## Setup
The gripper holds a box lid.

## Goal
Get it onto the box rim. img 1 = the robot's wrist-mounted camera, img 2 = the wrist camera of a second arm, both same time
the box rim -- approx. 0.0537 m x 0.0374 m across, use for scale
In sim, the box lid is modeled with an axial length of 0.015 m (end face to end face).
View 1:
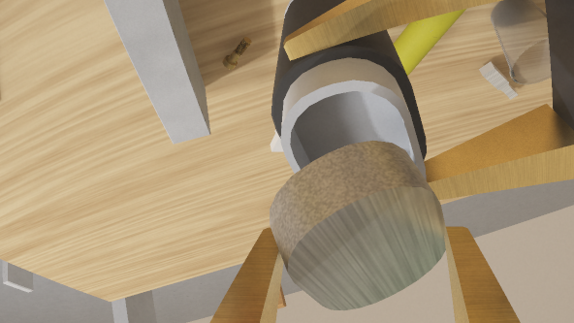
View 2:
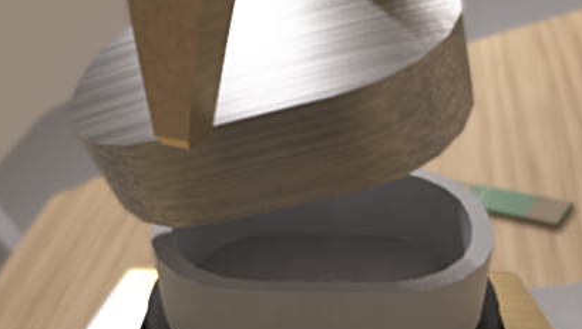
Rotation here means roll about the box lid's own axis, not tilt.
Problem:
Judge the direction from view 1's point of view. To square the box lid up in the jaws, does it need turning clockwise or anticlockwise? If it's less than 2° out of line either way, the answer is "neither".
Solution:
Clockwise

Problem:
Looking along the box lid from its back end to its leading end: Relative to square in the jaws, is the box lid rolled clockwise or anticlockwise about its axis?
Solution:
Anticlockwise
